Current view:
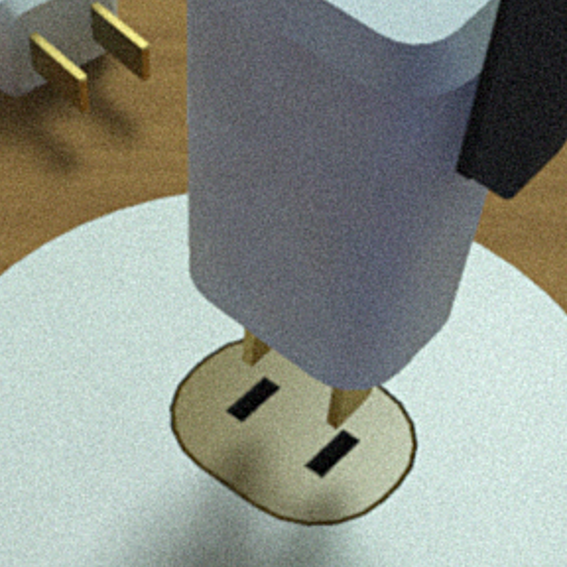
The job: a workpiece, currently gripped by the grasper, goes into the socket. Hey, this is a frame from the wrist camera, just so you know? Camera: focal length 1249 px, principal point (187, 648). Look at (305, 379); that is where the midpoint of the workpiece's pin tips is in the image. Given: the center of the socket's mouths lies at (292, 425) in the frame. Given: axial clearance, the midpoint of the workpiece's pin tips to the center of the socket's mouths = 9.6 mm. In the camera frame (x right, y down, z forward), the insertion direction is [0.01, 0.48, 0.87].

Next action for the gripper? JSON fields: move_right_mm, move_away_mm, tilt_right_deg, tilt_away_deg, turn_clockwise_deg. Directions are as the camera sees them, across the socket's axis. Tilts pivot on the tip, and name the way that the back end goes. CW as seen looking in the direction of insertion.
{"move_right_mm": -1.0, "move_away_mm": 0.8, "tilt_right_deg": -1, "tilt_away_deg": 7, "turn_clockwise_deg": 0}
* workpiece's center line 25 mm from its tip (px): (326, 232)
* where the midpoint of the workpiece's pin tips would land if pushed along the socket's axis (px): (299, 431)
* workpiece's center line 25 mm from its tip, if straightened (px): (325, 209)
